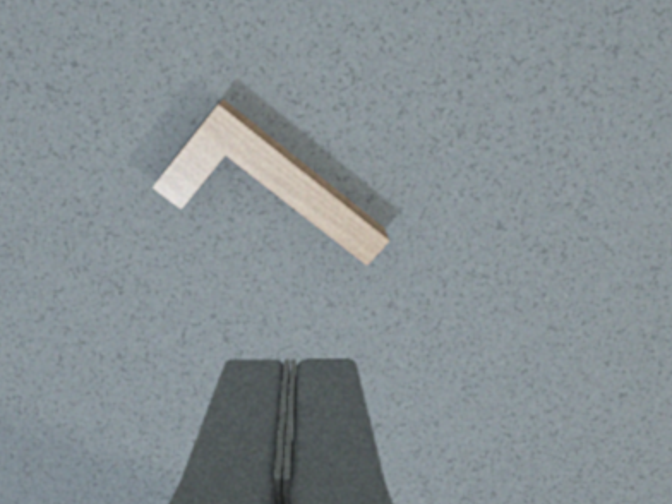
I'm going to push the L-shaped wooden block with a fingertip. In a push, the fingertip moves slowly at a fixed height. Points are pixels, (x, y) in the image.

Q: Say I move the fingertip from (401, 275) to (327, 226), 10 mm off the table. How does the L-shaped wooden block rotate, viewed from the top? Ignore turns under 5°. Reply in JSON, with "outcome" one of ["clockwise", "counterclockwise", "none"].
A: {"outcome": "none"}
